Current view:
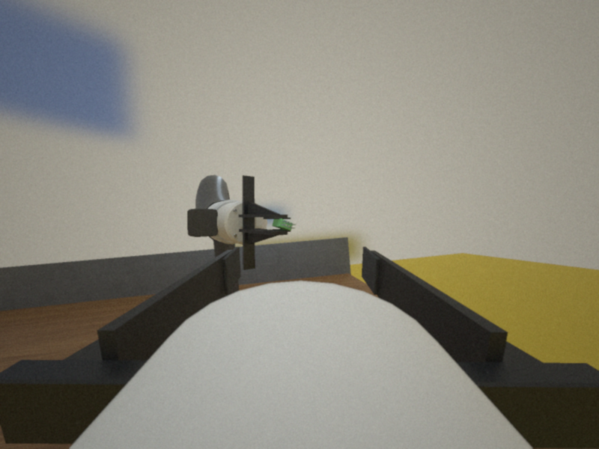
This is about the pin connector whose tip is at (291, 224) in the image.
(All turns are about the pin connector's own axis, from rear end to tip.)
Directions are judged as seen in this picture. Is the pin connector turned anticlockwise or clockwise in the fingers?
clockwise
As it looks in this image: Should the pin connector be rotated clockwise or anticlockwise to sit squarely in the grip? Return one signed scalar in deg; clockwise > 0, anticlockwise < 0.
-18
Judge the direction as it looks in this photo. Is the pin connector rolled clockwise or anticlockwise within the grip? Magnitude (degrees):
18 deg clockwise
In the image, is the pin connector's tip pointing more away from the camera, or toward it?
toward
